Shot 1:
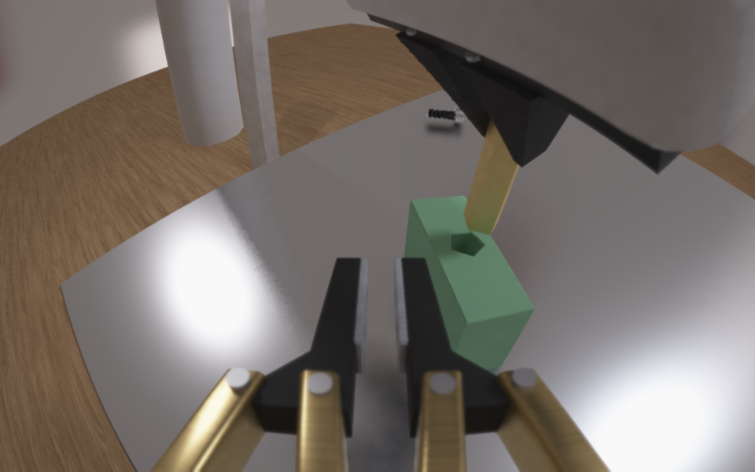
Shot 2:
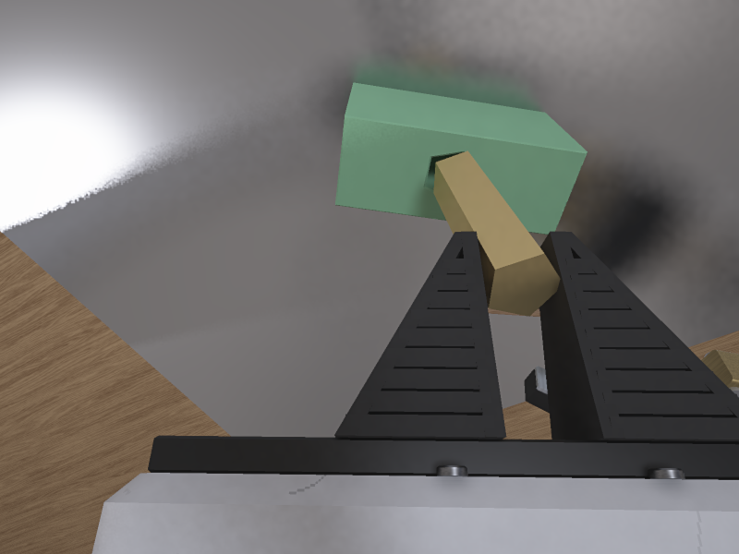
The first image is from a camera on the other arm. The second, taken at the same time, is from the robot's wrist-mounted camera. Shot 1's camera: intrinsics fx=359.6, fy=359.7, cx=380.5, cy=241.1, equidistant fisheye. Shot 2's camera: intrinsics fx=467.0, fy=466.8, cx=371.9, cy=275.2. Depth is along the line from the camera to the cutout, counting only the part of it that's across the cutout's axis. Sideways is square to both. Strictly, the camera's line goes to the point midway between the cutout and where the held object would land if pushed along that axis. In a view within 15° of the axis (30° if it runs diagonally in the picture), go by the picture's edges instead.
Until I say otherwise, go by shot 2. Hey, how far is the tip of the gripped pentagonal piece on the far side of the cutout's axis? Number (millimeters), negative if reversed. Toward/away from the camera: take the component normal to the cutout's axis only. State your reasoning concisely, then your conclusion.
Shot 2: leading end at [456, 176], cutout at [449, 175]
Shot 1: leading end at [480, 221], cutout at [466, 242]
Let g be the gap along the axis, d the offset away from shot 2's camera, and s the offset to the right in shot 2
s ≈ 2.1 mm
In shot 2 it looks 1.1 mm out along the axis: 0.39 g + 0.92 d - 0.02 s = 1.1
In shot 1 it looks 10.5 mm out along the axis: 0.76 g - 0.57 d - 0.31 s = 10.5
Solving: g = 11.8 mm, d = -3.8 mm
Answer: -3.8
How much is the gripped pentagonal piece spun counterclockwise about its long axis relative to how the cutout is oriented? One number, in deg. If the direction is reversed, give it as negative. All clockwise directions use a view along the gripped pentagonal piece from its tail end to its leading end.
9
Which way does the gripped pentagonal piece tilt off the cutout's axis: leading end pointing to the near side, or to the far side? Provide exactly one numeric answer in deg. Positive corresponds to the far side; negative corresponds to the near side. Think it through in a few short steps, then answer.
Leading end at [456, 176]
50 mm back along its center line: [513, 268]
If it were straight, that would be at [486, 265]
The difference has a component of 11.9 px to the far side
At about 3.79 px/mm, that's 11.9 / 3.79 = 3.1 mm
Its tail end leans asin(3.1 / 50) = 4° that way, so its leading end points to the near side
Answer: -4
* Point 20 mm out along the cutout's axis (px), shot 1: [475, 207]
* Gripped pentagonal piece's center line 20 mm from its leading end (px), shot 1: [492, 187]
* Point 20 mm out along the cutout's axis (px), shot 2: [456, 201]
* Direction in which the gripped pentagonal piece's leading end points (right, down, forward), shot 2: [-0.10, -0.57, 0.82]
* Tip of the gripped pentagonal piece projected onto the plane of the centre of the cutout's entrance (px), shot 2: [452, 163]
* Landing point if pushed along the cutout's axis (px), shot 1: [474, 241]
